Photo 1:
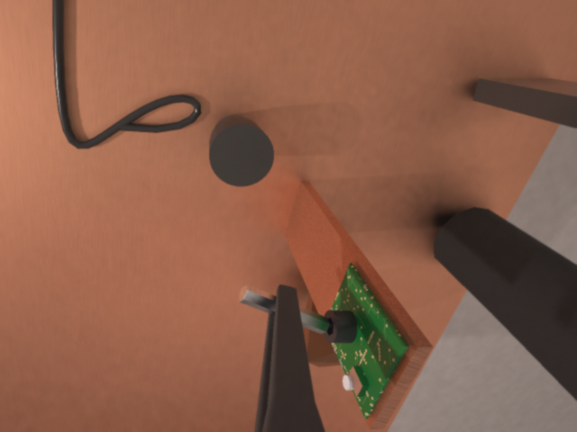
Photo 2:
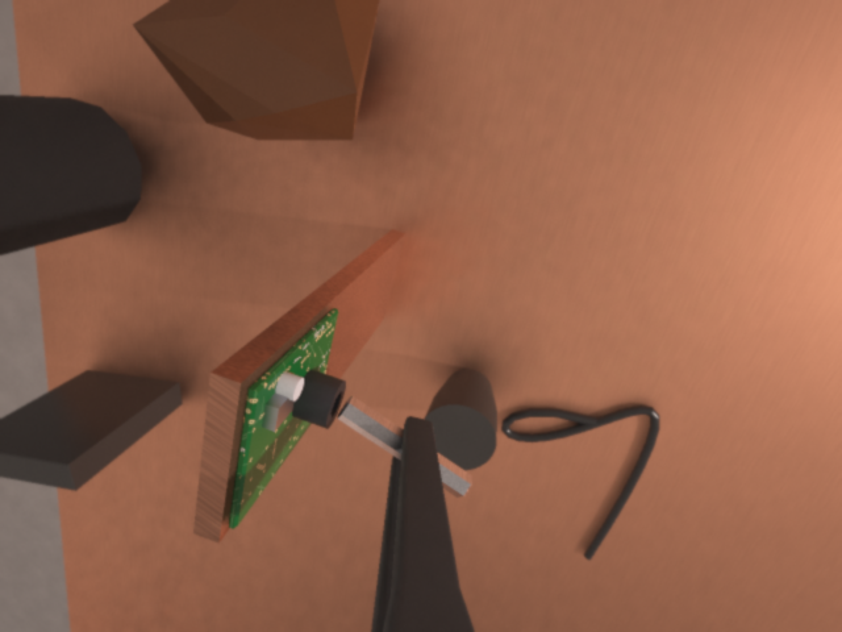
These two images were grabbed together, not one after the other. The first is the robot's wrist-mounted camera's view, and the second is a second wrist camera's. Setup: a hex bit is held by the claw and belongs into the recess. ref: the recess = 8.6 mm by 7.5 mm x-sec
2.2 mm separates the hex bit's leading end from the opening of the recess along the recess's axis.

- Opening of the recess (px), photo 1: (329, 326)
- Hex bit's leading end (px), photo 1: (324, 326)
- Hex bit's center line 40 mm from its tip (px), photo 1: (251, 296)
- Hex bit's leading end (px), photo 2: (344, 406)
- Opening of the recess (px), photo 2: (336, 404)
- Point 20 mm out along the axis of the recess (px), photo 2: (401, 427)
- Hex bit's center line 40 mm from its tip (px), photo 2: (455, 480)
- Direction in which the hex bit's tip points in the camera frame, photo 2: [-0.81, -0.57, -0.11]
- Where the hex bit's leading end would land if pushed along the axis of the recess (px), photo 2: (336, 403)
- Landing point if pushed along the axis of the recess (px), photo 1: (329, 326)

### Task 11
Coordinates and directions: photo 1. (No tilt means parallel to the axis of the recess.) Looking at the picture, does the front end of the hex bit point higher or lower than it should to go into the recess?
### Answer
lower

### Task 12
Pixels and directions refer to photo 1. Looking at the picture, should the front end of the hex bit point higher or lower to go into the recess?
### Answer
higher

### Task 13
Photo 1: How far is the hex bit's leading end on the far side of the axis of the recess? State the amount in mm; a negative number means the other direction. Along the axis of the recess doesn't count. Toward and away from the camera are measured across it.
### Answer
0.3

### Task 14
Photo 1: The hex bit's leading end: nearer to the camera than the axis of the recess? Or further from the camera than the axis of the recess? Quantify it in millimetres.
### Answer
Further, 0.3 mm

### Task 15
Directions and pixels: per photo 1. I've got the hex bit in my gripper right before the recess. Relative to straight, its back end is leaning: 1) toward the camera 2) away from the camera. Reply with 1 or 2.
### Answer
1

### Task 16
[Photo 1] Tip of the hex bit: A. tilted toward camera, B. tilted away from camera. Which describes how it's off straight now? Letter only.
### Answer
B

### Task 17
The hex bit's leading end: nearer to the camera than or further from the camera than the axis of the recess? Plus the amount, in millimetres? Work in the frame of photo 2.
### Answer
Further, 0.2 mm
